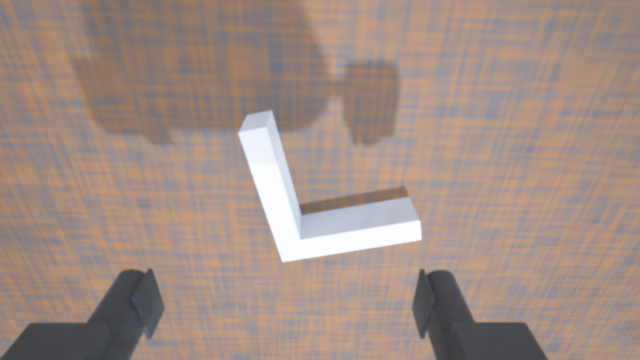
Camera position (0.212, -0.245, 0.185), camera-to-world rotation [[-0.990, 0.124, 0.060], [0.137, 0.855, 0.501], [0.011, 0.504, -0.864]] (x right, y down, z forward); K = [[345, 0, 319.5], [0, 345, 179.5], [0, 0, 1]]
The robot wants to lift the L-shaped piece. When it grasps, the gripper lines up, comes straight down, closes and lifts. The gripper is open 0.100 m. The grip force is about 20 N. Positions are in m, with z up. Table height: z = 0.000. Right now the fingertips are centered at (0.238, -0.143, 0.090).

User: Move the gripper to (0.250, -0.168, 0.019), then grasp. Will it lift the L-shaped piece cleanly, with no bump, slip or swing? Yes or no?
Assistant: Yes
